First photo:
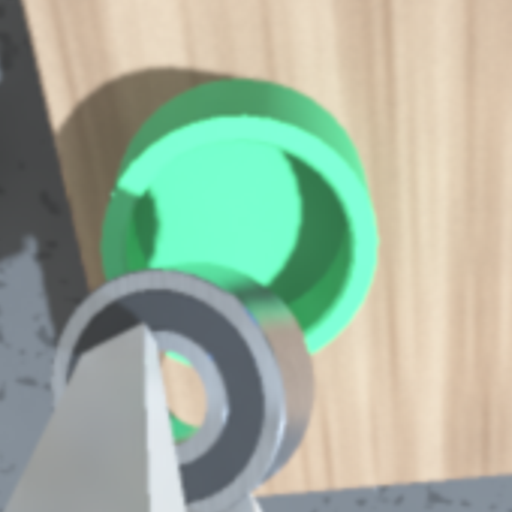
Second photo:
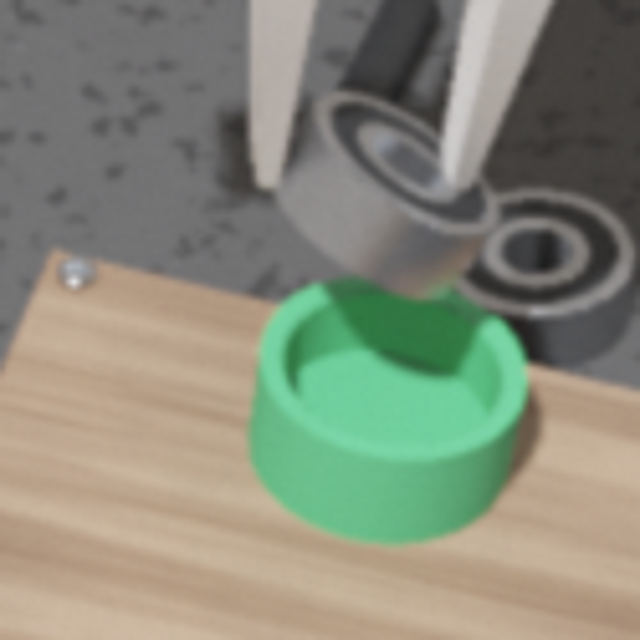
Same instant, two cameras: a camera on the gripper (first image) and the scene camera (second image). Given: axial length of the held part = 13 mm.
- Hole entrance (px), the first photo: (237, 255)
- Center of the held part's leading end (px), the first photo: (199, 382)
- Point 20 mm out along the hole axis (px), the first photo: (234, 319)
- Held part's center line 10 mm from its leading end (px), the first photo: (169, 395)
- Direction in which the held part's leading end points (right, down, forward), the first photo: [0.41, -0.24, 0.88]
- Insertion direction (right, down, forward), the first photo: [0.07, -0.59, 0.81]
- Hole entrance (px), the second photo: (393, 365)
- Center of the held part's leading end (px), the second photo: (362, 226)
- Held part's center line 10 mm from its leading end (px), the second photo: (399, 176)
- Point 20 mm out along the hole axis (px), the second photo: (411, 268)
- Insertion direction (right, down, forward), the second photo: [-0.14, 0.70, 0.69]
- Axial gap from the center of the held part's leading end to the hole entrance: 20.6 mm
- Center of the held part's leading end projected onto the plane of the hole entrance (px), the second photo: (345, 326)
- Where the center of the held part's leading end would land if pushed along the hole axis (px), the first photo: (206, 312)

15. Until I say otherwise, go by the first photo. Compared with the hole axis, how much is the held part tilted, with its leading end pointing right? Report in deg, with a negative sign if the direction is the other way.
21

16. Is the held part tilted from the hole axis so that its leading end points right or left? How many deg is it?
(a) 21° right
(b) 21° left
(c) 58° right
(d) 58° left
a

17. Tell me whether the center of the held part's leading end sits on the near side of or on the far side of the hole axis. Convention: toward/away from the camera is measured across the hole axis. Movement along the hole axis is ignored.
Far side

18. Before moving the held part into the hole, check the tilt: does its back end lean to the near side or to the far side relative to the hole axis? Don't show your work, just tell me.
Near side

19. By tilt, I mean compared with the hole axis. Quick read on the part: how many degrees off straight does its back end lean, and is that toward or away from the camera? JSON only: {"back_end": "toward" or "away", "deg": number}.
{"back_end": "toward", "deg": 20}

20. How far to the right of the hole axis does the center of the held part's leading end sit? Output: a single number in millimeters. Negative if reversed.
-4.1

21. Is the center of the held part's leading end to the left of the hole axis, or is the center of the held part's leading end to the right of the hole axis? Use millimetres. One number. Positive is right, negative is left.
-4.1

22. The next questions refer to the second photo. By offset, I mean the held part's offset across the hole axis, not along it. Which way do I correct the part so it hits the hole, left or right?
right

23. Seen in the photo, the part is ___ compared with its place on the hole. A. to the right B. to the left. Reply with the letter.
B

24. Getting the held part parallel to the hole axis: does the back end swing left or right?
Left

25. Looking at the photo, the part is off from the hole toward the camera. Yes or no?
No

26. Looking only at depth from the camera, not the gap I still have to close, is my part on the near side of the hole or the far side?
It's on the far side.
